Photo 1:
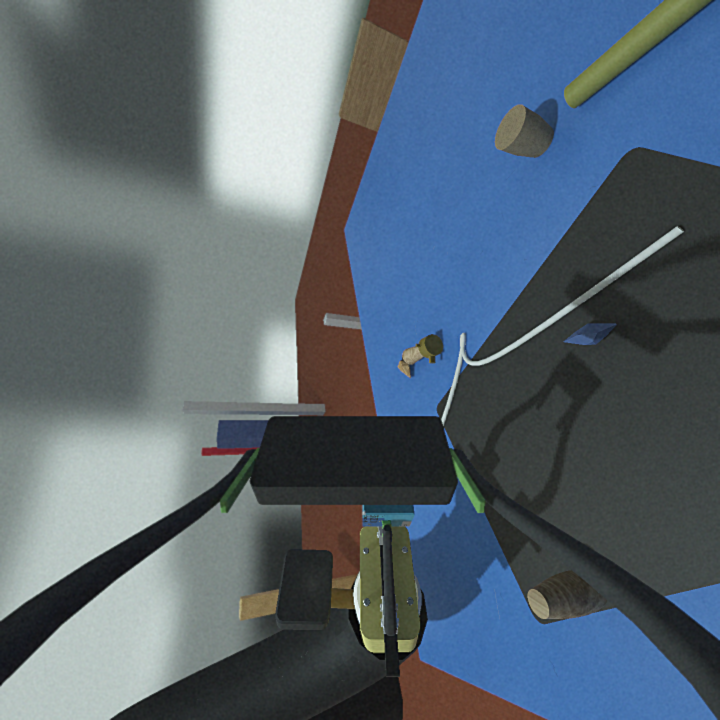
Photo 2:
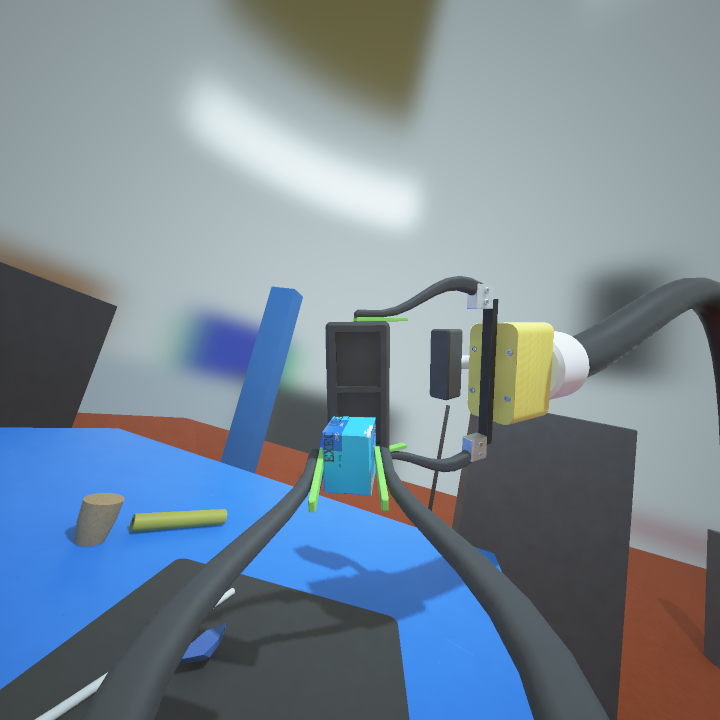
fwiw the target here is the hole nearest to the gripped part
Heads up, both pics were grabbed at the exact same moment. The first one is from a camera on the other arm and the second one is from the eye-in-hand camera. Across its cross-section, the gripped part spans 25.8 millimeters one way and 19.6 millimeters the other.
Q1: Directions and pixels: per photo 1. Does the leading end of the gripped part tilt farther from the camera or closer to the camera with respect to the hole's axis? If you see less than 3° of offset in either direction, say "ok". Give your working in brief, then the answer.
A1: Leading end at (387, 494)
20 mm back along its center line: (385, 506)
If it were straight, that would be at (385, 512)
The difference has a component of 5.6 px farther from the camera
At about 1.78 px/mm, that's 5.6 / 1.78 = 3.1 mm
Its back end leans asin(3.1 / 20) = 9° that way, so its leading end points closer to the camera
Answer: closer
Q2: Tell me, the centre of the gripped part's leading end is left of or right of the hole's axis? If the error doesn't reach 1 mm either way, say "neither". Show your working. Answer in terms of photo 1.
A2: Leading end at (387, 494), hole at (385, 469)
Gap along the axis ≈ 26.6 mm
Pushed straight in, it lands at (390, 464)
Its miss has a component of 5.2 px right
Scale that way ≈ 2.2 px/mm
Offset = 5.2 / 2.2 = 2.4 mm
Answer: right
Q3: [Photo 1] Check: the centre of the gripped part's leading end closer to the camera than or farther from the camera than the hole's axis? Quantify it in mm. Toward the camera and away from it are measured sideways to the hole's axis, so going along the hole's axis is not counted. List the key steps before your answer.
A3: Photo 1: leading end at (387, 494), hole at (385, 469)
Photo 2: leading end at (355, 442), hole at (358, 419)
Let g be the gap along the axis, d the offset away from photo 1's camera, and s the offset to the right in photo 1
s ≈ 2.4 mm
In photo 1 it looks 11.9 mm out along the axis: 0.54 g - 0.84 d + 0.01 s = 11.9
In photo 2 it looks -2.4 mm across the axis (right is positive): -0.99 d + 0.12 s = -2.4
Solving: g = 26.2 mm, d = 2.7 mm
Answer: 2.7 mm farther
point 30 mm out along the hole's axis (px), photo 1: (382, 501)
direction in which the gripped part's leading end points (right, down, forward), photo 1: [0.00, -0.68, -0.73]
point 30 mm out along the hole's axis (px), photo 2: (360, 439)
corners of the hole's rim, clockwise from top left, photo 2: (336, 392), (380, 392), (380, 444), (337, 445)
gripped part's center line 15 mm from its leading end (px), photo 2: (349, 456)
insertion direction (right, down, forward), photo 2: [-0.02, -0.13, 0.99]
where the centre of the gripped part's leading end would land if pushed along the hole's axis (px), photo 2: (354, 423)
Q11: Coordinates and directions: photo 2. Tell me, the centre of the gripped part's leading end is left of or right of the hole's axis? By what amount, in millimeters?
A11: 2.4 mm left
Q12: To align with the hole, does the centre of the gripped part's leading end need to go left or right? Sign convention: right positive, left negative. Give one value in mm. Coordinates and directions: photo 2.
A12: +2.4
